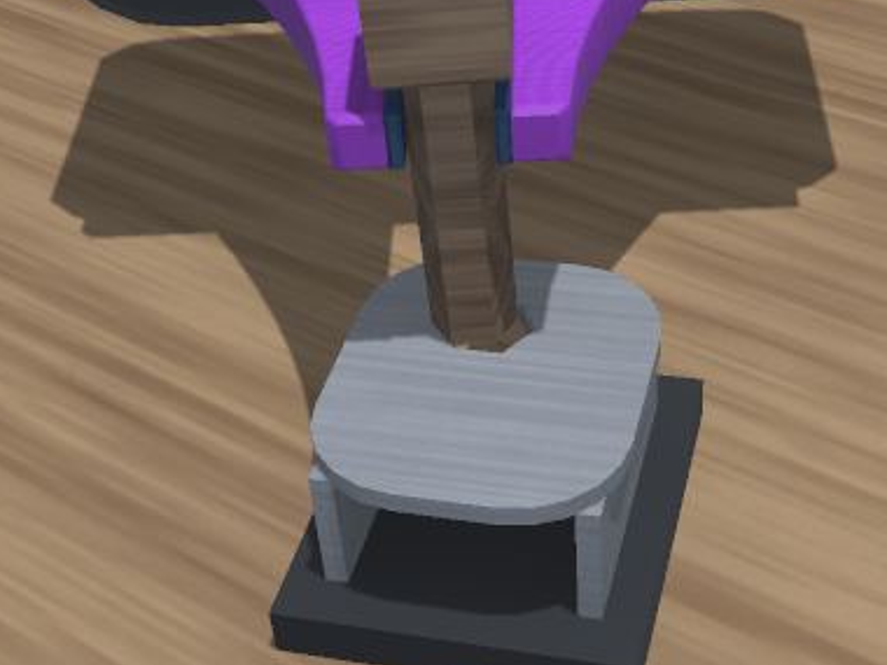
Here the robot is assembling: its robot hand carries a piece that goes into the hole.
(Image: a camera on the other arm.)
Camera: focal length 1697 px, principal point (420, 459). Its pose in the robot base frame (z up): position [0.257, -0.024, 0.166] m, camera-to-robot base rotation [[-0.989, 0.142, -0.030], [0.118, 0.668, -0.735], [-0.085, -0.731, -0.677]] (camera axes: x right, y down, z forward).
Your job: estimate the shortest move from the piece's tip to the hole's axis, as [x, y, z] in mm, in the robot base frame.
[-1.6, 0.7, 0.0]
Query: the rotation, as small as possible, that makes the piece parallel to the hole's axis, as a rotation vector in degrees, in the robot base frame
[0, -2, 0]
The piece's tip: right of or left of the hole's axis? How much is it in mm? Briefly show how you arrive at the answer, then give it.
Lower end at (474, 320), hole at (488, 323)
Gap along the axis ≈ 0.3 mm
Pushed straight in, it lands at (475, 322)
Its miss has a component of 12.9 px left
Scale that way ≈ 7.64 px/mm
Offset = 12.9 / 7.64 = 1.7 mm
Answer: Left, 1.7 mm
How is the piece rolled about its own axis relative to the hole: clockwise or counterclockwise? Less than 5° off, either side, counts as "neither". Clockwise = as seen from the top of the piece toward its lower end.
Counterclockwise
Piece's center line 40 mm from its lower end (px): (443, 47)
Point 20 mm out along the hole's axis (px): (478, 196)
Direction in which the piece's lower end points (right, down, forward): [0.11, 0.73, 0.67]
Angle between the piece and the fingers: 90°
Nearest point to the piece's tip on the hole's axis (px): (487, 321)
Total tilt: 2°
